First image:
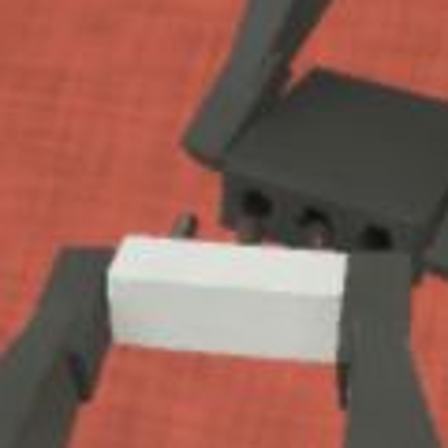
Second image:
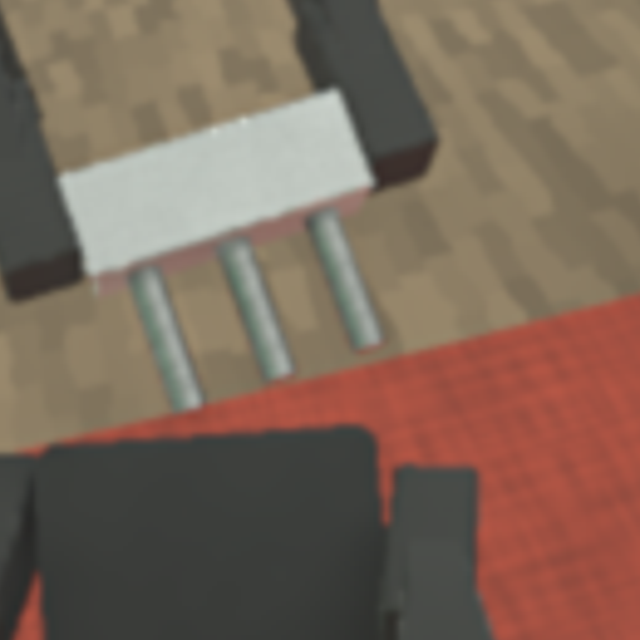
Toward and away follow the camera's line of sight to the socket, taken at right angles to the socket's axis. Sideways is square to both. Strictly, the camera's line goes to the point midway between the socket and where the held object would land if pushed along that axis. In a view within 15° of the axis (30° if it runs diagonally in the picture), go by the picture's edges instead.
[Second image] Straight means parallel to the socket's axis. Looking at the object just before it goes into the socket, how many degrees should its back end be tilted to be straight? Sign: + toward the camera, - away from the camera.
-5.6°
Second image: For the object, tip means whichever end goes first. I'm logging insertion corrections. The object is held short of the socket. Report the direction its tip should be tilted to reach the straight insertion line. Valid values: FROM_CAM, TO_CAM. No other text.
TO_CAM
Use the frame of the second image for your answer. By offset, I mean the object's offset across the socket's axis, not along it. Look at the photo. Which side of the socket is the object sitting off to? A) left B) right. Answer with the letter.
B
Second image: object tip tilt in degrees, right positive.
16.1
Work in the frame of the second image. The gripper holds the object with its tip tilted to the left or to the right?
The tip is tilted to the right.
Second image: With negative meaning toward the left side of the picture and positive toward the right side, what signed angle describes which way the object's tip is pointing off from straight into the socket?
+16.1°
